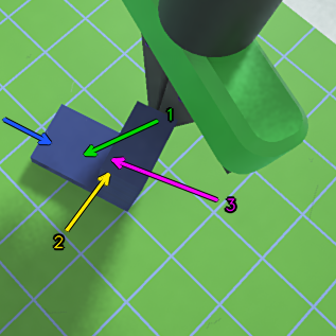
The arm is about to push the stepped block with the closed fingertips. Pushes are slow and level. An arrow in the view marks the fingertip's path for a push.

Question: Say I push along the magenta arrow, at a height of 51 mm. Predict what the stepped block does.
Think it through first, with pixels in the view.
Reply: The push goes from (216, 199) to (113, 160).
In the view, it goes mostly left.
The center of mass is at (117, 158). Projected to the push's height, it's at (121, 144).
The push's line passes below the center of mass.
Pushing left, below the center of mass, turns it clockwise.
Answer: It slides, and turns clockwise by about 15° (seen from above).
